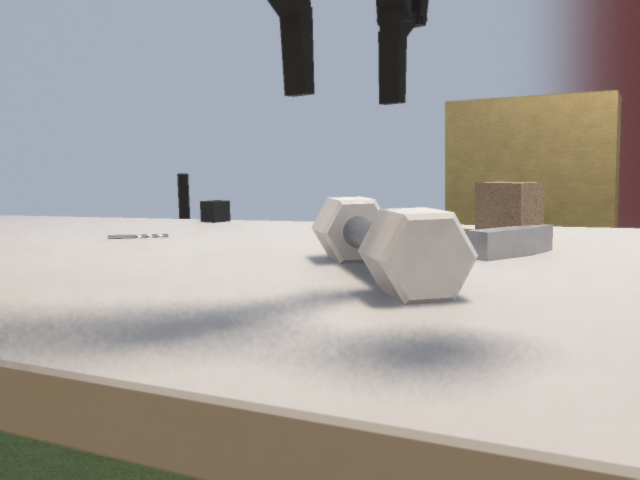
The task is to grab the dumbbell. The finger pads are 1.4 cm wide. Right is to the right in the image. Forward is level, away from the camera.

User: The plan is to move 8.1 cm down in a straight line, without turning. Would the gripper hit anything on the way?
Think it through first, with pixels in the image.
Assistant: Path of the gripper's tip: [349, 99] to [352, 255]
Height above the table: 10.6 cm to 2.5 cm
After 6.0 cm, a finger hits the dumbbell at [400, 211].
Answer: Yes
